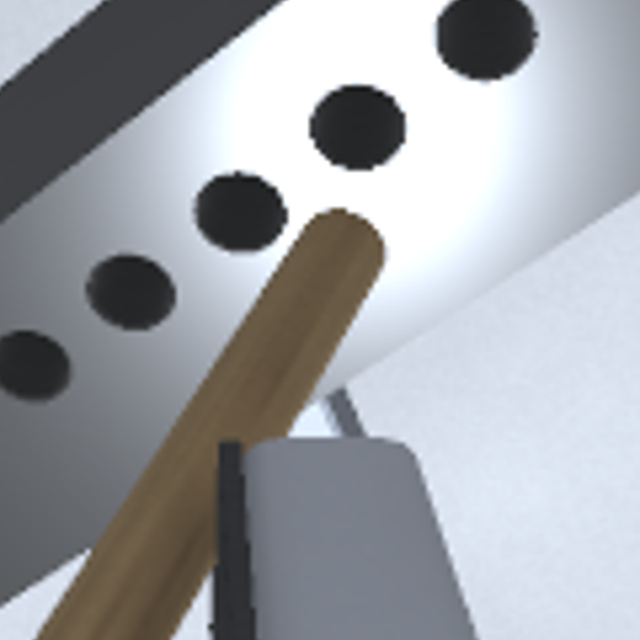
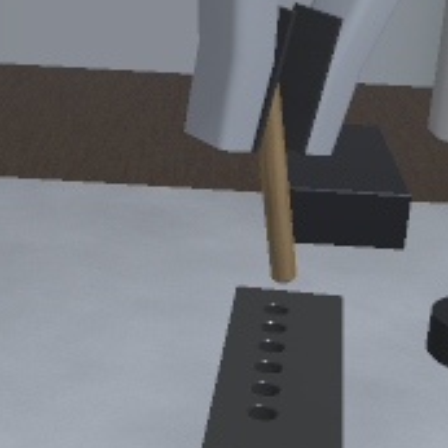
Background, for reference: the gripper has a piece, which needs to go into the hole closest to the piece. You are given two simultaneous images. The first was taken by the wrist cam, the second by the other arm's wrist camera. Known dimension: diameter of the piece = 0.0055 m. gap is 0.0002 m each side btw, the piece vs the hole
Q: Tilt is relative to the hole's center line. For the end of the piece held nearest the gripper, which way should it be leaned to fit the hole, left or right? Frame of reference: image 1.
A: right
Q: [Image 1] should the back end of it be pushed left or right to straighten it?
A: right
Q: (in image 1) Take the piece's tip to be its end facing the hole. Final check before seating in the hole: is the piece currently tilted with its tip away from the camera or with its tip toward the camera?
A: It is tilted with its tip 2° away from the camera.
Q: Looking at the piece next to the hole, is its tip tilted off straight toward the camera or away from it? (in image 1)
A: Its tip is tilted off away from the camera.
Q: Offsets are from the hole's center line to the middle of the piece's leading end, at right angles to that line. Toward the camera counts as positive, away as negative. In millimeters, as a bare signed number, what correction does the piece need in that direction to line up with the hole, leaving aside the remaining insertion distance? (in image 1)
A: 2
